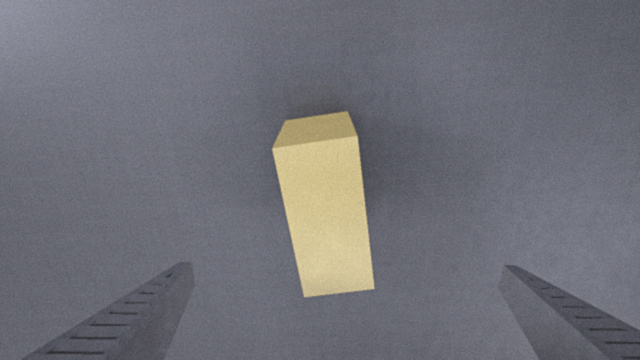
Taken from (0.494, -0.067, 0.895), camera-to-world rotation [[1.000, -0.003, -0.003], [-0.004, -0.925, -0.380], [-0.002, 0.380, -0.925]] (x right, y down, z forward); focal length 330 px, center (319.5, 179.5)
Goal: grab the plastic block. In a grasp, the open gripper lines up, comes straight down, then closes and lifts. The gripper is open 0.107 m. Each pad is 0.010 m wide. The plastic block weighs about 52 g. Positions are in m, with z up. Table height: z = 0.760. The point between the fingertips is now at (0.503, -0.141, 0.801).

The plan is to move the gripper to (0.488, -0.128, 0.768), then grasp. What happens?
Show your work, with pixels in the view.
Open fingertips: (180, 198) and (432, 200)
Their height above the table: 0.008 m
Way in: clear.
The fingers overlap it by 0.031 m from their tips.
Width at the pads: 0.025 m
Once gripped, the pads press on it head-on.
Weight: about 52 g
Center of mass: (326, 199), 0.006 m horizontally from the middle of where it's gripped
The pads can hold that.
Answer: It's held firmly, and lifts cleanly.

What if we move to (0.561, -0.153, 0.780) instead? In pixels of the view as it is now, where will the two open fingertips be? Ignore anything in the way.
(353, 262) and (607, 265)

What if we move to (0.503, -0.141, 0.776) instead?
(214, 234) and (470, 237)

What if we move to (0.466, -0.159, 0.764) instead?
(150, 254) and (376, 256)

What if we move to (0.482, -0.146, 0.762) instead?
(181, 228) and (412, 230)
